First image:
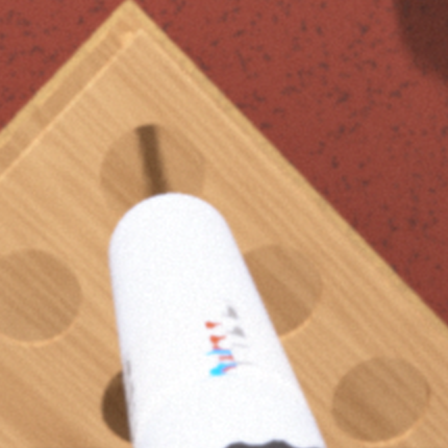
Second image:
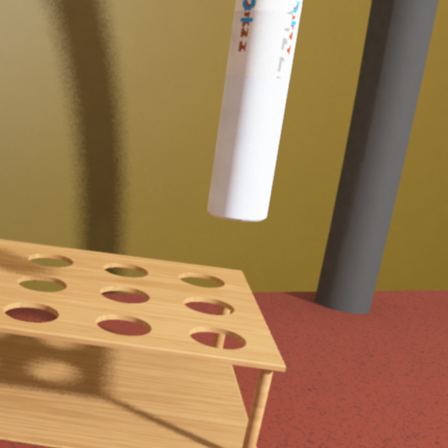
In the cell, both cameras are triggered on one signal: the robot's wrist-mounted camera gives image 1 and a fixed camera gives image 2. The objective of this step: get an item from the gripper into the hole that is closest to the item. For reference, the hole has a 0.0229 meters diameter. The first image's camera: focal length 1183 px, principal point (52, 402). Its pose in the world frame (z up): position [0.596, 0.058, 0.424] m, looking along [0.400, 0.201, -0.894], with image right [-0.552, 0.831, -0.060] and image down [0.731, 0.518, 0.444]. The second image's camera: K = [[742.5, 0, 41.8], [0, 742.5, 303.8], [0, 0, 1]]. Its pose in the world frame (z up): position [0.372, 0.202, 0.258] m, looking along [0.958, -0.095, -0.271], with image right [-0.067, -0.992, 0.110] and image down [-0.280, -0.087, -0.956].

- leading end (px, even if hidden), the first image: (170, 254)
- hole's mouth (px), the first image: (152, 177)
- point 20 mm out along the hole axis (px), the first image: (160, 199)
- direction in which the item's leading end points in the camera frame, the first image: [0.00, -0.44, 0.90]
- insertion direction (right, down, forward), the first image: [0.00, -0.39, 0.92]
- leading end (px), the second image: (236, 215)
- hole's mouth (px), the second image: (217, 337)
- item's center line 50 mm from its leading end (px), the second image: (256, 80)
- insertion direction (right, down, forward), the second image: [-0.10, 0.93, 0.35]
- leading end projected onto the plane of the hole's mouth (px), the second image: (212, 334)
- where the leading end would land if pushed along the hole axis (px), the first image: (150, 190)
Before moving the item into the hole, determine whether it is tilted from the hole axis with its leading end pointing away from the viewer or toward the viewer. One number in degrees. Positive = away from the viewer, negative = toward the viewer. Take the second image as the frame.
-1
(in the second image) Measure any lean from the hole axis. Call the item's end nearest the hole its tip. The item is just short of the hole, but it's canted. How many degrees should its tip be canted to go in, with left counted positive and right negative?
+2°
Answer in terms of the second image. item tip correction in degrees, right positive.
-2
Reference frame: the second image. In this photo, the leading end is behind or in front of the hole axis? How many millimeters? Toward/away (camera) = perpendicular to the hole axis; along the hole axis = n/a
behind, 2 mm
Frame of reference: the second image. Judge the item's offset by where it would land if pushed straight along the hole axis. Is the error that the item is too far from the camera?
Yes
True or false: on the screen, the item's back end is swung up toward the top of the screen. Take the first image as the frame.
False
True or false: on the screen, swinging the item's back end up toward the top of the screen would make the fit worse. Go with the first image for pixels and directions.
False
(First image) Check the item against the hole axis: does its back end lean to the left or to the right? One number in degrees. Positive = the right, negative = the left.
0
